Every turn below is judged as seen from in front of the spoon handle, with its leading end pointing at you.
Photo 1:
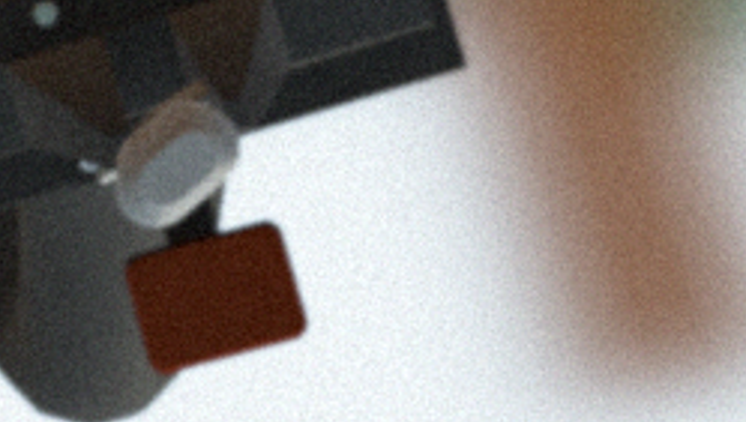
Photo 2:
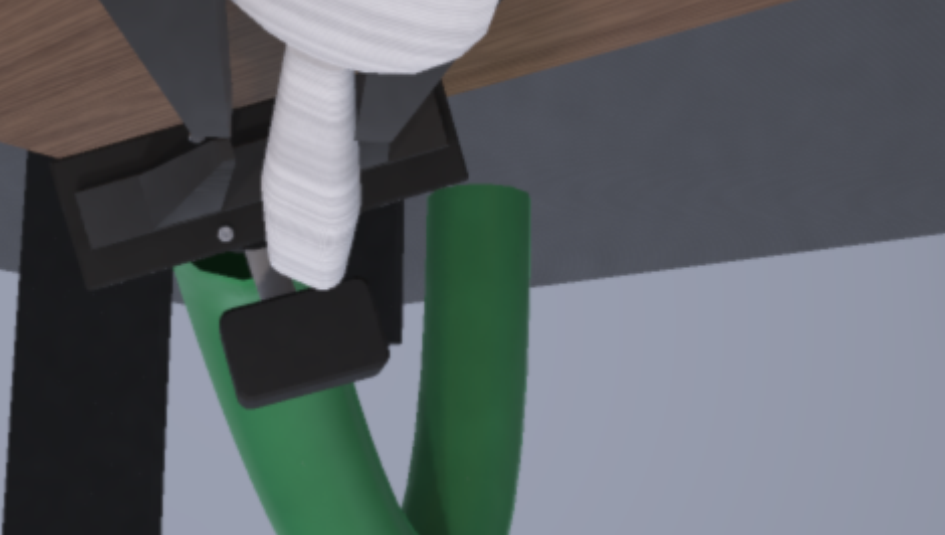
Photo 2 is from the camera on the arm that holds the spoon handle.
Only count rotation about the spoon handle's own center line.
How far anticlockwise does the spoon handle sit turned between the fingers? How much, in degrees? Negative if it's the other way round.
23

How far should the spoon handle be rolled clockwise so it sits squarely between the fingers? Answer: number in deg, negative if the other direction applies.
23
